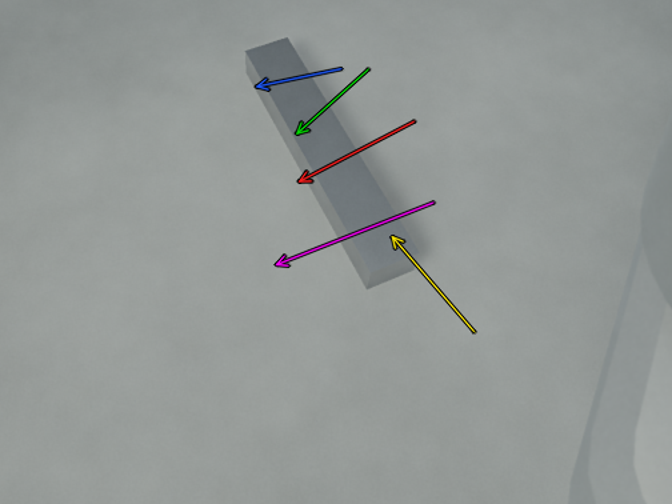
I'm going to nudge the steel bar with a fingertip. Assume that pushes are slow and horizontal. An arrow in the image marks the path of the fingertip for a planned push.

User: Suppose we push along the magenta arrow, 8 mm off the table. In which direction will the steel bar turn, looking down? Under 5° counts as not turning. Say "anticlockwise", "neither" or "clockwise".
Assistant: clockwise

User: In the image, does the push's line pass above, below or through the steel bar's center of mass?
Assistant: Below it

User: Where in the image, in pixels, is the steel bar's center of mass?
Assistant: [323, 153]

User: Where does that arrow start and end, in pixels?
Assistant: From [433, 202] to [276, 264]
